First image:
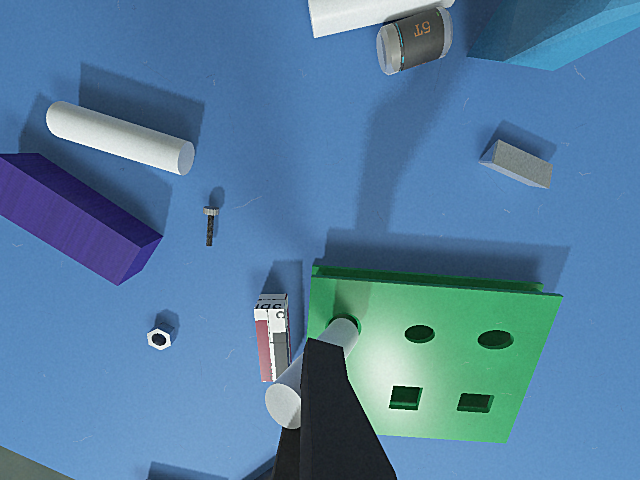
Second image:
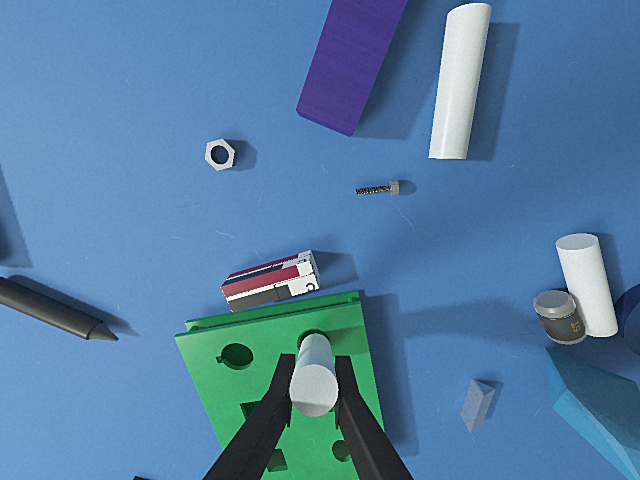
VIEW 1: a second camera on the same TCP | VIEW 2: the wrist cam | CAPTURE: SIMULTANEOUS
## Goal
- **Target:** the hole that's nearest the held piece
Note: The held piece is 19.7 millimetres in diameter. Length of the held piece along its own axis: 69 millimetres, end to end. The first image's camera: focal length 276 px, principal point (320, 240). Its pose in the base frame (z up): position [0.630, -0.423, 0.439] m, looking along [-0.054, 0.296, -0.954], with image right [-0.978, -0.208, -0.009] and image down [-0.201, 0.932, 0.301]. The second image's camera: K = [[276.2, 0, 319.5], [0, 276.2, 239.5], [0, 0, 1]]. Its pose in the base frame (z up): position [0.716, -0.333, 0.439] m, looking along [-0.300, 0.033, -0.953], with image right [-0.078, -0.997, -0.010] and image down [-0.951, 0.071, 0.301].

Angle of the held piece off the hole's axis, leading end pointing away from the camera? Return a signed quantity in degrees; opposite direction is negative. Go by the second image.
26
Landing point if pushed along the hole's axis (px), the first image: (343, 327)
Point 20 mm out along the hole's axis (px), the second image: (313, 365)
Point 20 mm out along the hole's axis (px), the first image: (345, 349)
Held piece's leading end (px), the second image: (315, 349)
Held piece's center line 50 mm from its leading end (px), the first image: (306, 378)

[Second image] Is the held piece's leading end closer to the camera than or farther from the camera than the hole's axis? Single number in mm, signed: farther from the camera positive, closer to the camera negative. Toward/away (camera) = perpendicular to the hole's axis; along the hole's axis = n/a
-0.3
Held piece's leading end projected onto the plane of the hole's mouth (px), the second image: (315, 343)

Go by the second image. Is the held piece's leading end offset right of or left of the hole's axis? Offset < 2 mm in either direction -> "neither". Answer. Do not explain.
neither
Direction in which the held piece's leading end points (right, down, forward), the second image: [0.00, 0.15, 0.99]
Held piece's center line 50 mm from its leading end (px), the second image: (314, 374)
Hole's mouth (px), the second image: (314, 343)
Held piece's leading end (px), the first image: (343, 332)
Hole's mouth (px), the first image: (343, 328)

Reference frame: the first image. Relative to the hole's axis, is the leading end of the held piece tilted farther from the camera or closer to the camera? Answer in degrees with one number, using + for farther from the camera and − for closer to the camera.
12

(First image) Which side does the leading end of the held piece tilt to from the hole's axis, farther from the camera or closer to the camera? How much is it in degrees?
Farther, 12°
